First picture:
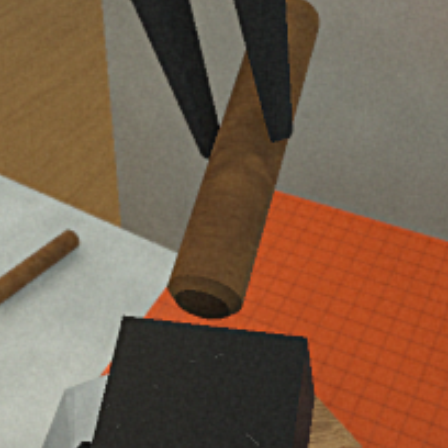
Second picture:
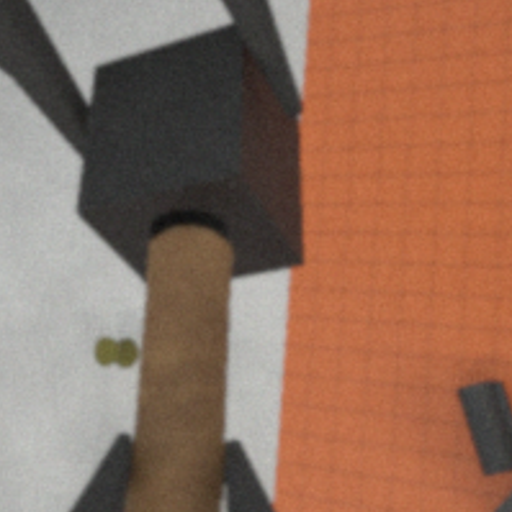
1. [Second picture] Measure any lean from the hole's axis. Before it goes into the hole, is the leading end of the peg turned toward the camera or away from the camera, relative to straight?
toward
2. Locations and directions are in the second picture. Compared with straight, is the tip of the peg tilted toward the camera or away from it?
The tip is tilted 7° toward the camera.
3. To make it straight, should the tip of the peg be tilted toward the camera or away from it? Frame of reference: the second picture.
The tip should be tilted 7° away from the camera.
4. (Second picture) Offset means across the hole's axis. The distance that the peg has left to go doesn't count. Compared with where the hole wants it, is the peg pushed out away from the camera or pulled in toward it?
Pulled in
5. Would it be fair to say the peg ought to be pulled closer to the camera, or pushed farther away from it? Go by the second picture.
pushed
